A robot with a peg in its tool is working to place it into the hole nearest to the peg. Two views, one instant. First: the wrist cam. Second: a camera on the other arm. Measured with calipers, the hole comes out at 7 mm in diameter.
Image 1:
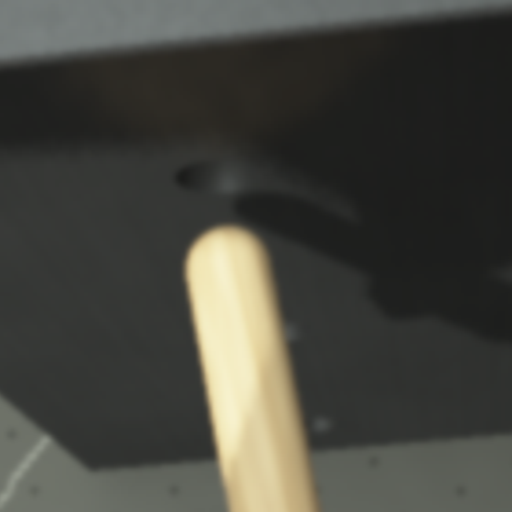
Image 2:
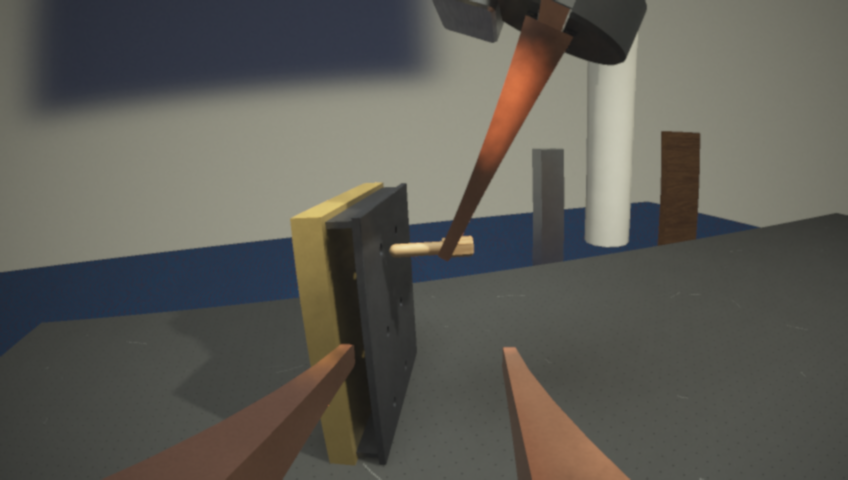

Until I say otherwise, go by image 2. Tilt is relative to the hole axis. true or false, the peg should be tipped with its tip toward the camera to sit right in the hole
false

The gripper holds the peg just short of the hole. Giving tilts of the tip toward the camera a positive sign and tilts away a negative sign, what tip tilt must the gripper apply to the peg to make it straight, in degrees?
-7°

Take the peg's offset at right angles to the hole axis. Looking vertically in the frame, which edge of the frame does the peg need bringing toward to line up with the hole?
The top edge

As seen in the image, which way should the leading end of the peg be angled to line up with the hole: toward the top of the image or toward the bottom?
top

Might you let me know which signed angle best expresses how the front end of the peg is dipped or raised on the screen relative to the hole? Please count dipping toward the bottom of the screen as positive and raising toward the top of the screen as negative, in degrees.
+2°

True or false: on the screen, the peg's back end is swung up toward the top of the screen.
True
